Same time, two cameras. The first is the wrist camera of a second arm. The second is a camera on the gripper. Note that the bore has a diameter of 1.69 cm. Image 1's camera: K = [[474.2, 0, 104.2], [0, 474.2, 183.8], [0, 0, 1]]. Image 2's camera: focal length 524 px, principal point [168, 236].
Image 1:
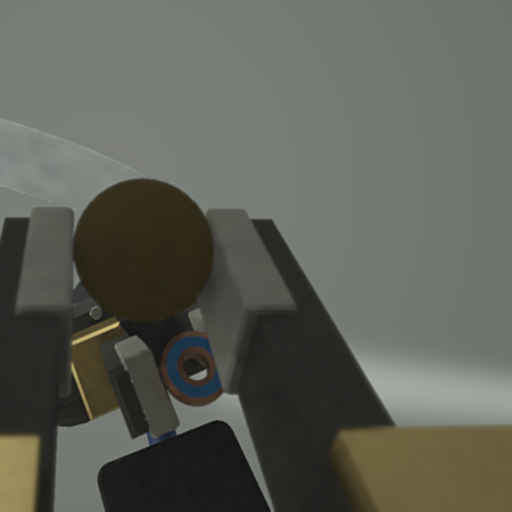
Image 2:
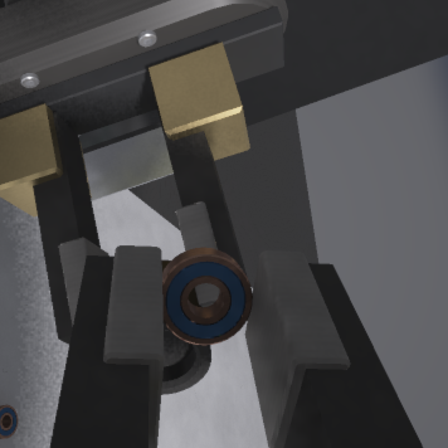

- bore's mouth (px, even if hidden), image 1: [128, 253]
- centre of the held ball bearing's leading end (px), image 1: [196, 365]
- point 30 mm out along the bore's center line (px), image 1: [117, 257]
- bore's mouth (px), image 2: [159, 360]
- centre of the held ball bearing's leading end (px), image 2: [202, 291]
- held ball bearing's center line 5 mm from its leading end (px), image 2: [205, 299]
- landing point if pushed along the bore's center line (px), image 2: [198, 254]
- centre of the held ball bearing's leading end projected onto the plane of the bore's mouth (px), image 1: [210, 376]
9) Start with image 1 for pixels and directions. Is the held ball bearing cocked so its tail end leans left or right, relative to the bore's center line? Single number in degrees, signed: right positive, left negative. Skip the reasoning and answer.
+7
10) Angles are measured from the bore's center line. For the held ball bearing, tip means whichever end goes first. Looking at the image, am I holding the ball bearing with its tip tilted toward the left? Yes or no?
Yes
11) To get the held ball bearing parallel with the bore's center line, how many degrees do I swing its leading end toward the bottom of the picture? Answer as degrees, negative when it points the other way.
+21
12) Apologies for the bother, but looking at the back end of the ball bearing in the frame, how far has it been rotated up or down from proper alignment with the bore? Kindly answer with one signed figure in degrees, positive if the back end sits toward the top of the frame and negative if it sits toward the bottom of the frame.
-21°
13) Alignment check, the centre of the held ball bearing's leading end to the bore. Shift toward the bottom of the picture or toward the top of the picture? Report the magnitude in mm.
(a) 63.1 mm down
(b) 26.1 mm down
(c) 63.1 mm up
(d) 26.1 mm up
d
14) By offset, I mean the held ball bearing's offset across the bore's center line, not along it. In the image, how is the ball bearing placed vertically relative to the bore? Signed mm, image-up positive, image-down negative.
-26.1 mm
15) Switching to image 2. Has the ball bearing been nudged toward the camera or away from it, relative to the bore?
Toward it
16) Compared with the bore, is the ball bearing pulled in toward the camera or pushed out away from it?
Pulled in
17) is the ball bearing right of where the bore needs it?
yes
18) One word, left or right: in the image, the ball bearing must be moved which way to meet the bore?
left
